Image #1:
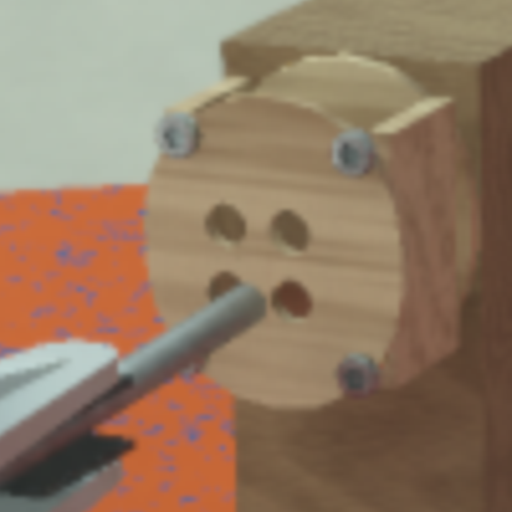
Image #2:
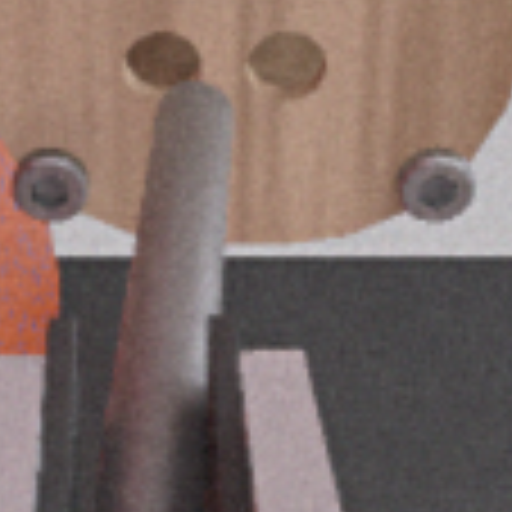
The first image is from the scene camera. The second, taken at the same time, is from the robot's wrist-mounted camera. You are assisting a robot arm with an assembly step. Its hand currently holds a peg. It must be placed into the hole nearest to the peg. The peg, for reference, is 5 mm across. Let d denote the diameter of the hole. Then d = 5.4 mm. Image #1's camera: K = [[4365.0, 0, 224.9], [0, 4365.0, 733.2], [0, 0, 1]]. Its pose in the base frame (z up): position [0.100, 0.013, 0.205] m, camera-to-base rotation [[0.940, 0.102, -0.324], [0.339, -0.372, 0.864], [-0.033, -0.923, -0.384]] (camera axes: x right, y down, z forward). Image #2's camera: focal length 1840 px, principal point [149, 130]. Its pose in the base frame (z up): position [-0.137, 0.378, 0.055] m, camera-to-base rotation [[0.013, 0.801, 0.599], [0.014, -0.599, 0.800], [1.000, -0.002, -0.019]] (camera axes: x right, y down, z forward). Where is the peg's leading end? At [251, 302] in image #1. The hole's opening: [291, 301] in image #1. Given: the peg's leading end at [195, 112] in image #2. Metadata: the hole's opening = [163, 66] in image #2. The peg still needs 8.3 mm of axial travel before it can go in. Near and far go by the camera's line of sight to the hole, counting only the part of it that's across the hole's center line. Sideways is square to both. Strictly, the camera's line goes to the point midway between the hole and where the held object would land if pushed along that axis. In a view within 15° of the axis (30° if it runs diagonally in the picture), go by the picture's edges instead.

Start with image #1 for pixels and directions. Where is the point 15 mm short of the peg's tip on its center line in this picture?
[185, 344]

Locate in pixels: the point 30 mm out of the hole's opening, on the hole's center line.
[170, 374]

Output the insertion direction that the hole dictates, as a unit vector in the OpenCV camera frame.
[0.46, -0.35, 0.81]

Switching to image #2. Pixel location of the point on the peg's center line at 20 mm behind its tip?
[176, 268]

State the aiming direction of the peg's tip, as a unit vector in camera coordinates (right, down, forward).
[0.07, -0.44, 0.90]

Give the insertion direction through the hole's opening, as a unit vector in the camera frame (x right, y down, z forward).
[0.02, -0.48, 0.88]

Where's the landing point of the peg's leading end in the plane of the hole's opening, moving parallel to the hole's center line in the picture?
[194, 54]

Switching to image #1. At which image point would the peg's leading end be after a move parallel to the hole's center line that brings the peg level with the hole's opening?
[283, 283]

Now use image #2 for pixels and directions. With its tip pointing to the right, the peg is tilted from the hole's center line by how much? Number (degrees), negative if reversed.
3

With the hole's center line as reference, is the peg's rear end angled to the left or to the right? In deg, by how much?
3° left

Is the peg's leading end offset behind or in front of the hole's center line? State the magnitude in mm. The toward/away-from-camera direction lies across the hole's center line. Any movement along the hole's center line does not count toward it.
1 mm in front

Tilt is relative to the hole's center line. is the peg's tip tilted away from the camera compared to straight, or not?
yes
